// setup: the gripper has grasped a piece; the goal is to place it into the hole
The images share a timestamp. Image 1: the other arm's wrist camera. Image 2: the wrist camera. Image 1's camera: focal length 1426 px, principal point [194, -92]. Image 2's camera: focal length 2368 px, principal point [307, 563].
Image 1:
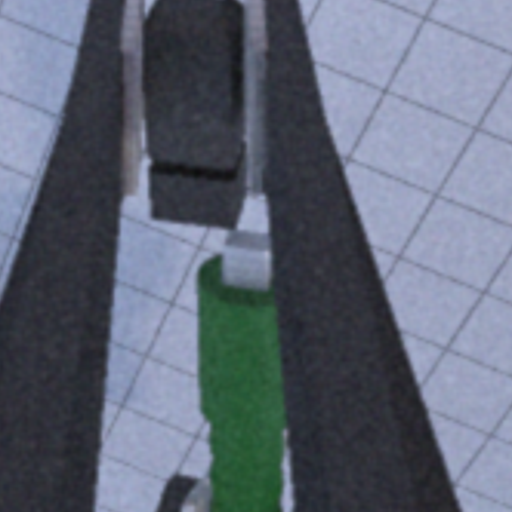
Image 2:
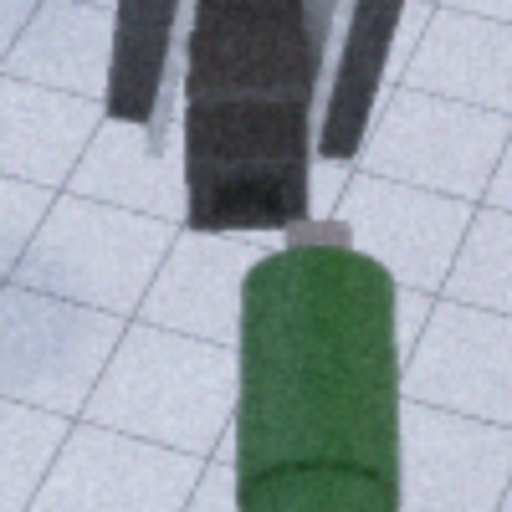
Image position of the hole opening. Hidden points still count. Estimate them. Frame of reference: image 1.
[200, 206]
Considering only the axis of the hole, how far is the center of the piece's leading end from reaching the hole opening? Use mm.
4 mm
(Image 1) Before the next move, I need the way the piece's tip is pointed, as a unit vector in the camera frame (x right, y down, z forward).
[-0.01, -0.88, -0.47]
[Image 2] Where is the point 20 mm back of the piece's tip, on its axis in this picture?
[318, 453]
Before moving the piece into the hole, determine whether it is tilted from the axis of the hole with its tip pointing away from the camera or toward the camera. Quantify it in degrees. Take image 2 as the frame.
Toward, 2°
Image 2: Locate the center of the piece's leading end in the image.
[318, 235]
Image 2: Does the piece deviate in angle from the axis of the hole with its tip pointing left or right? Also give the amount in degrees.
Right, 1°
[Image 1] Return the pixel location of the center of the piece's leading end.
[248, 239]
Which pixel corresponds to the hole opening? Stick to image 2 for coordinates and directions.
[248, 198]
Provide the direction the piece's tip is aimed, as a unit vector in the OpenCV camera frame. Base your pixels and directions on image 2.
[0.00, -0.80, 0.61]
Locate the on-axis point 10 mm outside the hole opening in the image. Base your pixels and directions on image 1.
[203, 282]
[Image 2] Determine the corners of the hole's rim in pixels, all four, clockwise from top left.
[210, 181], [285, 179], [286, 215], [212, 217]
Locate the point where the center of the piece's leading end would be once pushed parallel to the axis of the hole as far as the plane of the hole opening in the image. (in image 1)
[247, 210]
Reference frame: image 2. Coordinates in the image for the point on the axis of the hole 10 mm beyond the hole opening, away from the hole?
[249, 298]
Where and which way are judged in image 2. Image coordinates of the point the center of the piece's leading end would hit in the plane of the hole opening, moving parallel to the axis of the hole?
[316, 199]
